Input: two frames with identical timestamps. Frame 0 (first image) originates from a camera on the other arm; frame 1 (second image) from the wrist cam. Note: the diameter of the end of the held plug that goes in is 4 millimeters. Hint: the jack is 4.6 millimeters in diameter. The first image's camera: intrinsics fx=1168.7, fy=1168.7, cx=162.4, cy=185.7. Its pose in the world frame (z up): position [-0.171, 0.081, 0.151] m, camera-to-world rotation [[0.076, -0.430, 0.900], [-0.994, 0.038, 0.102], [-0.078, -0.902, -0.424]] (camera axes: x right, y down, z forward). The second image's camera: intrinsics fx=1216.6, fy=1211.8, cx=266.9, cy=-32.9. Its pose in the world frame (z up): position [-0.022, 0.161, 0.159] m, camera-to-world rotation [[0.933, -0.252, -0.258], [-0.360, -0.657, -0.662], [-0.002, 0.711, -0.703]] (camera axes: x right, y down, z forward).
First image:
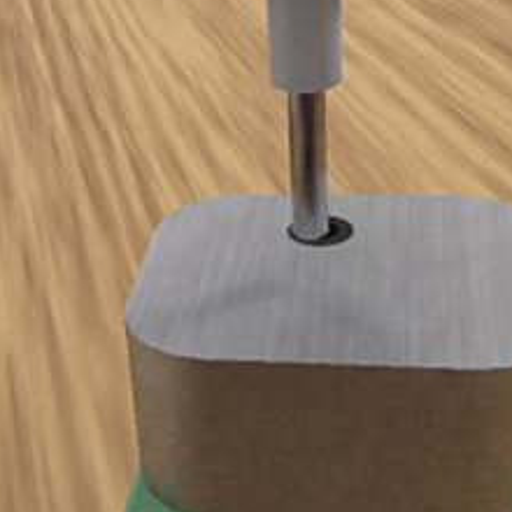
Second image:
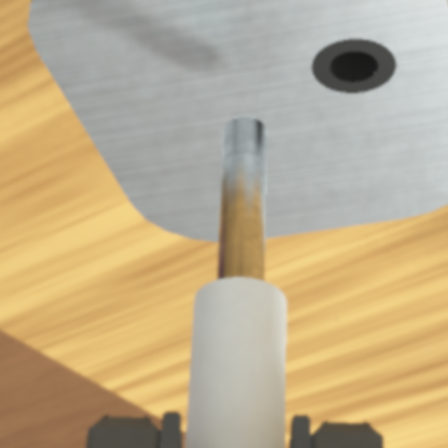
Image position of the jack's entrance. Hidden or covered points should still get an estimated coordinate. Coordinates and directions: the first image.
[320, 230]

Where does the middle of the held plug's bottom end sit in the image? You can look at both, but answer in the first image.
[310, 233]

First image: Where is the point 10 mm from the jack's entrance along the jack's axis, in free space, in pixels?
[318, 154]

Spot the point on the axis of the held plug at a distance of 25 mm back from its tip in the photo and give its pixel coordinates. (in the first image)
[303, 14]

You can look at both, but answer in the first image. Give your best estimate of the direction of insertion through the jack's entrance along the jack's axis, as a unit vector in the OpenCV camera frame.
[0.08, 0.90, 0.42]

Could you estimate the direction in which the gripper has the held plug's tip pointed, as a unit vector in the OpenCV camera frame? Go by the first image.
[0.08, 0.90, 0.43]

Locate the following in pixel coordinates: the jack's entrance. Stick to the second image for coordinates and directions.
[353, 66]

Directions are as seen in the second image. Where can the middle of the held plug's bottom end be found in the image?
[245, 125]

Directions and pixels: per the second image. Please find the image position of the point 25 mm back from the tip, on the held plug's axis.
[237, 382]

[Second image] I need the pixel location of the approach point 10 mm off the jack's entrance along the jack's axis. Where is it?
[359, 153]

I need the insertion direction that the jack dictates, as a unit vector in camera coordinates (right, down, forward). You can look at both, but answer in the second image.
[0.00, -0.71, 0.70]

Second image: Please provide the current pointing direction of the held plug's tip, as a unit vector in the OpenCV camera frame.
[0.01, -0.71, 0.70]

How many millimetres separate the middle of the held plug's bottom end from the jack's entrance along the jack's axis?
5 mm

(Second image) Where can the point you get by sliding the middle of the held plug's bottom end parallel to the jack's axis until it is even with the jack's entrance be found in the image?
[246, 82]

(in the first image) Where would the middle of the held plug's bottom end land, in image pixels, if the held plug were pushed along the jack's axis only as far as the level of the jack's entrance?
[311, 273]

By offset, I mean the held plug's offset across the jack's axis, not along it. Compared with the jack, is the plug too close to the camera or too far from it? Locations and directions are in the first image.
Too close

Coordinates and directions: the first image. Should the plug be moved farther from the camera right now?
Yes
